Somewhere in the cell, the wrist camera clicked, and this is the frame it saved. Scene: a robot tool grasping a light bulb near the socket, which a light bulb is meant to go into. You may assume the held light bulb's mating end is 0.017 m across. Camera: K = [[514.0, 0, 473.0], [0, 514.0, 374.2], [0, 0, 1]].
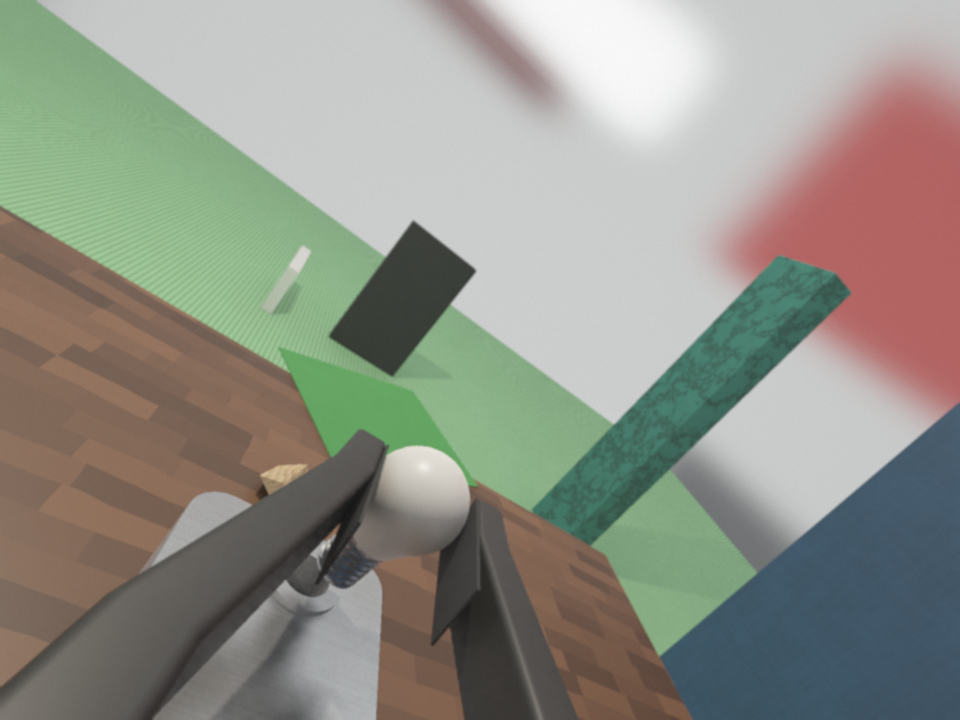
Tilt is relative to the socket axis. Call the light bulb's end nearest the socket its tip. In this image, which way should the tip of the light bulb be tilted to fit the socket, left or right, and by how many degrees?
Right, 8 degrees

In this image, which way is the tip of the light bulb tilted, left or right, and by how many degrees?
Left, 8 degrees

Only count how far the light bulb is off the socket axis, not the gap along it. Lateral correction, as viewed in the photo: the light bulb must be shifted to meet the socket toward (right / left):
Left

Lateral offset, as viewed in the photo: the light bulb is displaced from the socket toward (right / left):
Right

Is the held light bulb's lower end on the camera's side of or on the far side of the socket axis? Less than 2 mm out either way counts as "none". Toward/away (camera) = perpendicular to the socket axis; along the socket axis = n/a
Camera's side

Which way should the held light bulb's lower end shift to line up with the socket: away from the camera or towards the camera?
Away

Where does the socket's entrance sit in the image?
(306, 574)

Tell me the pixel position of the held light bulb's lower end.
(335, 566)

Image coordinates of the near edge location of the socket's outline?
(293, 589)

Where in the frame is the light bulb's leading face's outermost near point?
(325, 579)

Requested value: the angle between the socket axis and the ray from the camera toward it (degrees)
49

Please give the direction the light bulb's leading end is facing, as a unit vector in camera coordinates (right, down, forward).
[-0.73, 0.64, 0.22]

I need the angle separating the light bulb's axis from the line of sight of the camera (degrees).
53

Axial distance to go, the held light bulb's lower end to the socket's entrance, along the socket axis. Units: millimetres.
12.5 mm

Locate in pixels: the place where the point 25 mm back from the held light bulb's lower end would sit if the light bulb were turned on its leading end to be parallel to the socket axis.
(380, 515)

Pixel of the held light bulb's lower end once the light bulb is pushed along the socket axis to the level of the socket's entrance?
(314, 591)
